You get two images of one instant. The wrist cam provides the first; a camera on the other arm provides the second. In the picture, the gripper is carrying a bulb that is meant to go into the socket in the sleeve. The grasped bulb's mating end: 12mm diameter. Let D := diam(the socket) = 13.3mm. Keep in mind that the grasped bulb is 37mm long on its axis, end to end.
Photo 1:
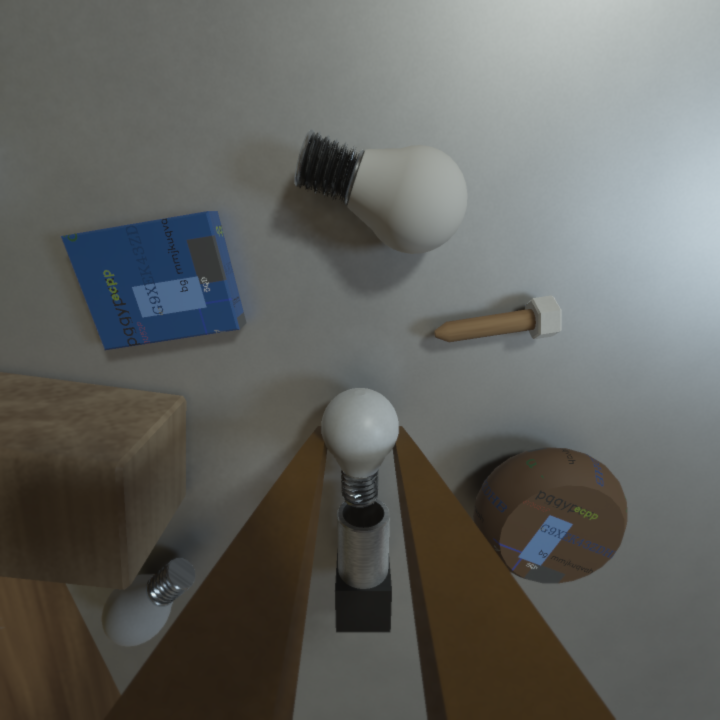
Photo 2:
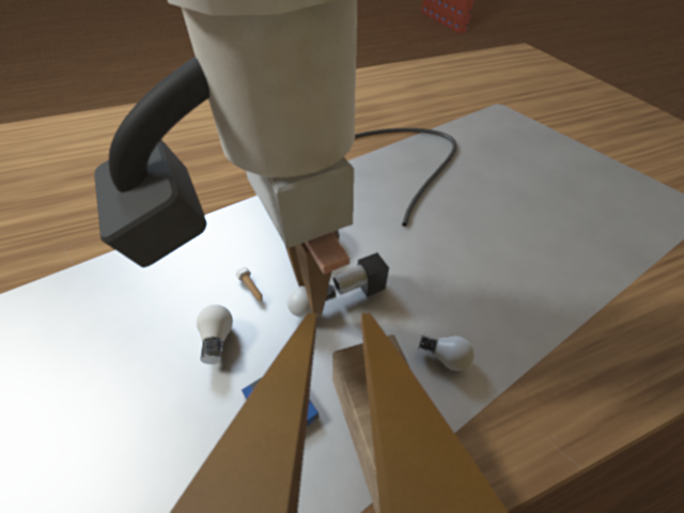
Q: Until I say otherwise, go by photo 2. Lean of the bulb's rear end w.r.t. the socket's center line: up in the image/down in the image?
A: Up
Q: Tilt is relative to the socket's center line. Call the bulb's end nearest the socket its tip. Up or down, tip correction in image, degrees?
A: Up 2°
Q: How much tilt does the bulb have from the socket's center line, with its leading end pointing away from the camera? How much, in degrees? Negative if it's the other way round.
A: 3
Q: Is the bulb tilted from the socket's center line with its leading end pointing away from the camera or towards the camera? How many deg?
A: 3° away
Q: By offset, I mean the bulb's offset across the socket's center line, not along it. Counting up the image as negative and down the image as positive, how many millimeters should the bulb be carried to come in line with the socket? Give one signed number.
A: -3 mm
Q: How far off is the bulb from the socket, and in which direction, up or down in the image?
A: 3 mm down
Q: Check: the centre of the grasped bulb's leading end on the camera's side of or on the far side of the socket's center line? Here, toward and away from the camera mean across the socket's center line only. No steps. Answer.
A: Far side
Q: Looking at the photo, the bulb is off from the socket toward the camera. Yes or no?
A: No
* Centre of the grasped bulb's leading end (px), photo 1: (359, 495)
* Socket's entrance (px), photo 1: (363, 512)
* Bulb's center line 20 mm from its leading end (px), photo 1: (359, 443)
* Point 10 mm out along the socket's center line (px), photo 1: (363, 486)
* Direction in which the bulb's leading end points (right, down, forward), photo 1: [0.00, 0.92, 0.40]
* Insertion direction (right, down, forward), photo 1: [0.00, 0.94, 0.34]
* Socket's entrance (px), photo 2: (336, 285)
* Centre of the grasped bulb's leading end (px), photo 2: (333, 290)
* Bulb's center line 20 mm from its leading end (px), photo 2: (309, 299)
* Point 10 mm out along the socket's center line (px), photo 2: (324, 289)
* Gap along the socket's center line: 0.003 m
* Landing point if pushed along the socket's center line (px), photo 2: (337, 289)
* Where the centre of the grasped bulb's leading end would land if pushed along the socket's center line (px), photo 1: (359, 503)
